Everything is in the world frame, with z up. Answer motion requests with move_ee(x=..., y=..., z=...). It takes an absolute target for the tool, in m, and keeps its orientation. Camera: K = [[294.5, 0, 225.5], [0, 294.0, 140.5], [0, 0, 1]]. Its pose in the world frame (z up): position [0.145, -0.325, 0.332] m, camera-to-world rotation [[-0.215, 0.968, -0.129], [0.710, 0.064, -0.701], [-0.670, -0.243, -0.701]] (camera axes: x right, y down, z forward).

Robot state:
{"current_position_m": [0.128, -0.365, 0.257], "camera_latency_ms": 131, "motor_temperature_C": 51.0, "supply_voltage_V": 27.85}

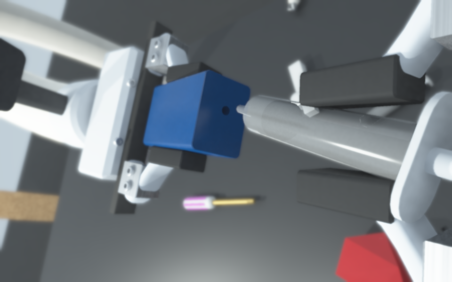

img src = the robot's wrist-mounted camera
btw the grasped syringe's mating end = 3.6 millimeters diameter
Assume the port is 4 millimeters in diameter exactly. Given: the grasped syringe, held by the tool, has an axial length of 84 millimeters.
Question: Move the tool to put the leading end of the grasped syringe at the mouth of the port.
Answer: move_ee(x=0.128, y=-0.375, z=0.254)
